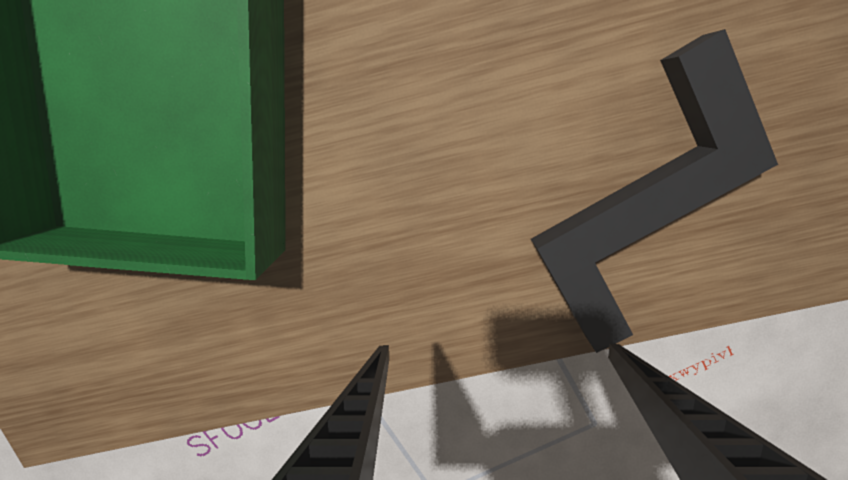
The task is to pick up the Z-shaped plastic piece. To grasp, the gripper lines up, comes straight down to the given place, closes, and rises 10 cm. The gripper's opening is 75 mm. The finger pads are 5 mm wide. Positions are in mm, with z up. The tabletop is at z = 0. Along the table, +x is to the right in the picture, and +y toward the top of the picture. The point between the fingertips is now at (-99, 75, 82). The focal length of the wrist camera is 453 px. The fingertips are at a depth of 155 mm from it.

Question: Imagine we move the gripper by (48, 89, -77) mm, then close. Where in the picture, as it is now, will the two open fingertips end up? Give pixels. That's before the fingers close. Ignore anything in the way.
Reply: (505, 86) and (674, 84)

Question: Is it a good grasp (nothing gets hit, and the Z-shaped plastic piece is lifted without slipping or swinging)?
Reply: No.

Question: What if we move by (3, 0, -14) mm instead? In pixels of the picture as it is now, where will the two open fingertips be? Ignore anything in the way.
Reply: (401, 332) and (603, 330)

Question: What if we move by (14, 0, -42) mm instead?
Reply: (429, 301) and (603, 300)

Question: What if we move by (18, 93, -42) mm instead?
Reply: (442, 73) and (644, 69)

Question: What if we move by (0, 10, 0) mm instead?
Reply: (388, 324) and (612, 323)

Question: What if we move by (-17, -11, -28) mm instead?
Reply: (354, 339) and (538, 338)

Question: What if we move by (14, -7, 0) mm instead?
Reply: (430, 369) and (647, 368)

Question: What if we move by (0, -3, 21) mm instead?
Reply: (383, 394) and (633, 394)

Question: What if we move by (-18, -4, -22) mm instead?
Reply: (349, 332) and (540, 331)
